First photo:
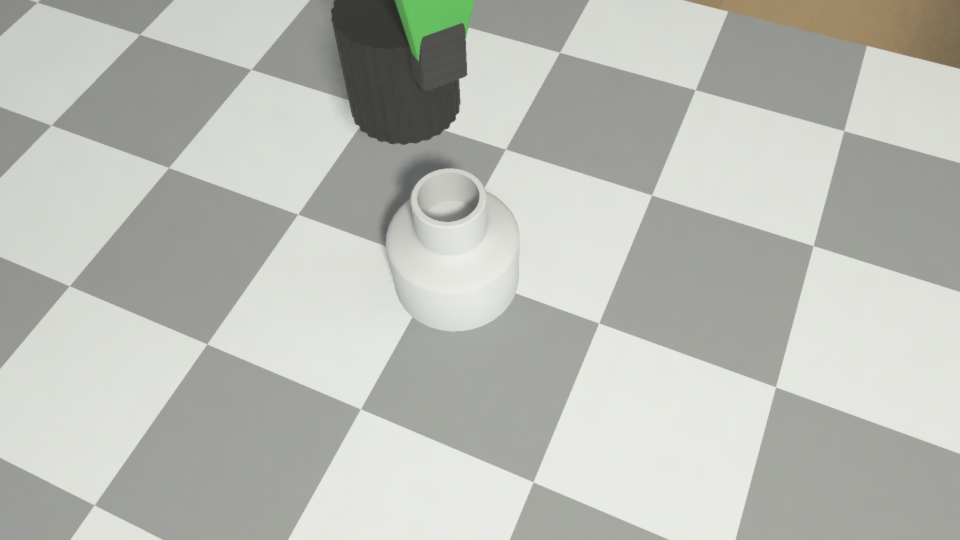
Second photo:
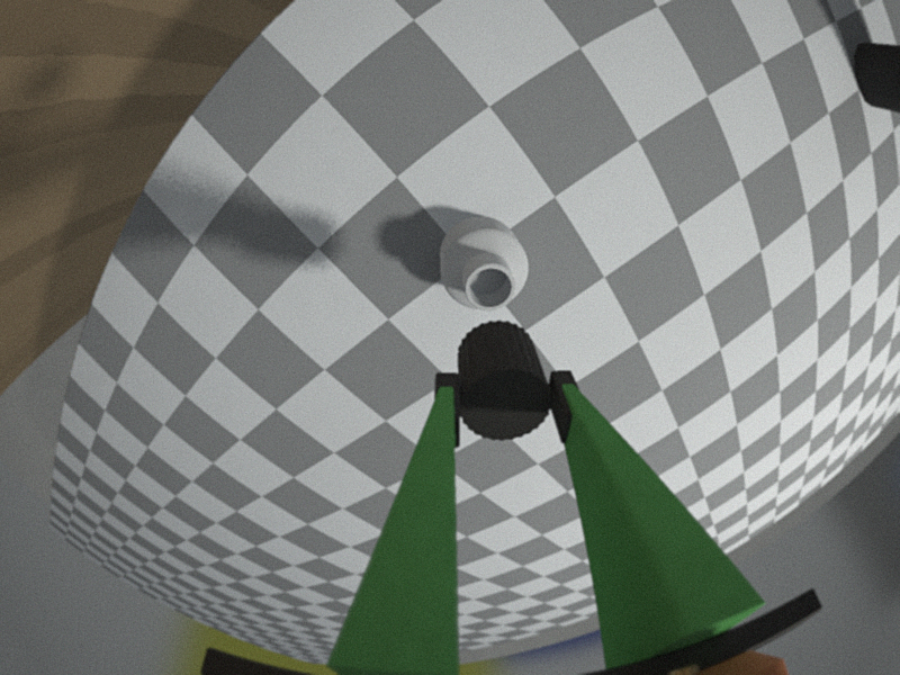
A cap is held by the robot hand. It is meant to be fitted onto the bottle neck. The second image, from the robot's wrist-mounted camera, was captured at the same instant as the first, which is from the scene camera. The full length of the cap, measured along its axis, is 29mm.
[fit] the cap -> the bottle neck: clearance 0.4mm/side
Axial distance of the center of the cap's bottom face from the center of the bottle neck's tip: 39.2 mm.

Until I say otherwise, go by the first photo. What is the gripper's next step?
Tilt the cap's tail end 2 degrees toward the viewer, pivoting on its leading end. Move the cap 8.3 mm to the right. Then slide it straight on.
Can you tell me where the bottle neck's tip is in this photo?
(448, 196)
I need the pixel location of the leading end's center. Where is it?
(405, 105)
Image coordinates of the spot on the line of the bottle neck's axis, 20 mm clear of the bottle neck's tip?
(443, 151)
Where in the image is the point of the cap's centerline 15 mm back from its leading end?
(399, 57)
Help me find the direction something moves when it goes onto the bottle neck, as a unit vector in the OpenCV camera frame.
[0.03, 0.54, 0.84]
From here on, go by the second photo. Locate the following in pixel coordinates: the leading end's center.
(496, 354)
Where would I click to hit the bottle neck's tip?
(490, 288)
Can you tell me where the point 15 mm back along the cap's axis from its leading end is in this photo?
(501, 379)
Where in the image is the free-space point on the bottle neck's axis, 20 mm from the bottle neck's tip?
(497, 309)
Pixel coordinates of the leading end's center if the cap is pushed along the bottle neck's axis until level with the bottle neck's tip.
(483, 304)
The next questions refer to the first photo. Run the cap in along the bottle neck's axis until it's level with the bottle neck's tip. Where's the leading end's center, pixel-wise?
(420, 200)
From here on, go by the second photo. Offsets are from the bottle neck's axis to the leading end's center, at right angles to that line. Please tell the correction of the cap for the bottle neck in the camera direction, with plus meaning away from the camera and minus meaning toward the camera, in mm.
-6.8 mm
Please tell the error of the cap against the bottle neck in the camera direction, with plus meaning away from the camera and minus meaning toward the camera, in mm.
+6.8 mm
